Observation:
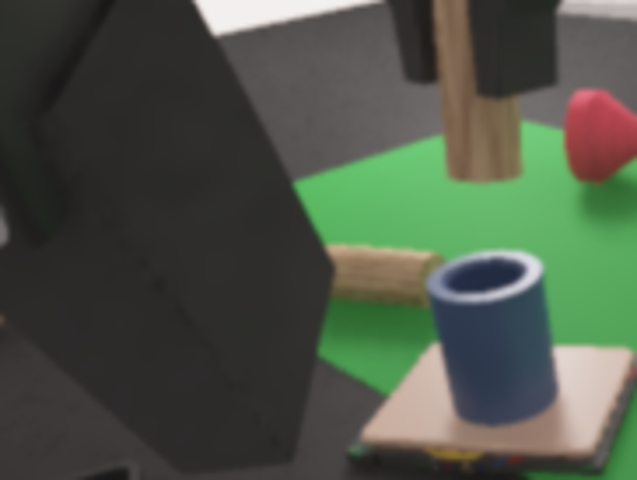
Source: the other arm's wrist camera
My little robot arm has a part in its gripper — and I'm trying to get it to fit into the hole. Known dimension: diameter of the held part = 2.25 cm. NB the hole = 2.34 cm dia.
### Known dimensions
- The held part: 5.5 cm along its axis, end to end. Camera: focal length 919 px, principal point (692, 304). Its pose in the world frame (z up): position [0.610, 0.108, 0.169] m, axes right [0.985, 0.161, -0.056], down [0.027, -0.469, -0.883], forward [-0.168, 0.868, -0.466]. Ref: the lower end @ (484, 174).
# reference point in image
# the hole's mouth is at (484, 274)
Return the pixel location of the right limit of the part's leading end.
(522, 173)
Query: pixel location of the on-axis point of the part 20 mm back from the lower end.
(480, 107)
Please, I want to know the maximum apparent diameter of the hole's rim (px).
78 px
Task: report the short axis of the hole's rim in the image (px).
32 px
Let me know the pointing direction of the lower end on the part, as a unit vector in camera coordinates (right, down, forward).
[-0.02, 0.94, 0.35]
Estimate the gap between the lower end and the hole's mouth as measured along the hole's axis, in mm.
29 mm
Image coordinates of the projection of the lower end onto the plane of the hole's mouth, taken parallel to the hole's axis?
(499, 262)
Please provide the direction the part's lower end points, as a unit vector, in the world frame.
[-0.06, -0.14, -0.99]
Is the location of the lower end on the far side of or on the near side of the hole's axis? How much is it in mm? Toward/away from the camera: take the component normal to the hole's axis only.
Unclear from this view: somewhere between 0 mm and 11 mm to the far side. A closer look or another angle would help.
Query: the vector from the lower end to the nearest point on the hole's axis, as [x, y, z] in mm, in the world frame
[-1.7, -8.6, 0.0]
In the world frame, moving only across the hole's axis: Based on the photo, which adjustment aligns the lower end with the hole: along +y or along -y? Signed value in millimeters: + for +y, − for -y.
-9
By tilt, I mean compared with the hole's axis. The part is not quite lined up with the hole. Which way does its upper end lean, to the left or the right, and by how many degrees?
To the right, 6°
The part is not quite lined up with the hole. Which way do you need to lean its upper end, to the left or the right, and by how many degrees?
To the left, 6°
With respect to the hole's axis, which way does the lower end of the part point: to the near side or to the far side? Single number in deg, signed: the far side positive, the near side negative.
-6
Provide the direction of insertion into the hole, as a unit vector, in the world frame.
[0.00, 0.00, -1.00]
